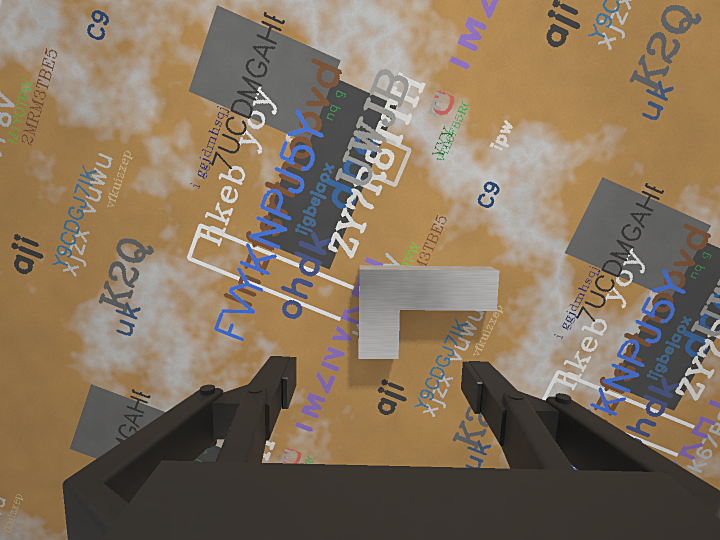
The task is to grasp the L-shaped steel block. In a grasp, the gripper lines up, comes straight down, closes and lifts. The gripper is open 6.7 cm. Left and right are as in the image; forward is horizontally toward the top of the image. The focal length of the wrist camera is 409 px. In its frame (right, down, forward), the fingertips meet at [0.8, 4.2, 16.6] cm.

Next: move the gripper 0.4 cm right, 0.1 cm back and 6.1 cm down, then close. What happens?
It's held firmly, and lifts cleanly.

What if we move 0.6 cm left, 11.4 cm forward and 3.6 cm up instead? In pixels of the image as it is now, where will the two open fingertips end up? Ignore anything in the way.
[246, 32] and [489, 39]

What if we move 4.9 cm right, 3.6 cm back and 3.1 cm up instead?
[426, 504] and [619, 508]

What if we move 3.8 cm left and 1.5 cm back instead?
[205, 405] and [367, 409]

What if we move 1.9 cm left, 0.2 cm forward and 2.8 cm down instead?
[264, 342] and [406, 346]

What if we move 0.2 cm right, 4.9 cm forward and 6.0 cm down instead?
[316, 238] and [441, 241]

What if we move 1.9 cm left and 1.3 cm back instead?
[250, 401] and [413, 405]

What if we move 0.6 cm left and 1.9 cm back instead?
[283, 413] and [445, 417]

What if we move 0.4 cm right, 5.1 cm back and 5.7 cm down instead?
[320, 416] and [439, 418]
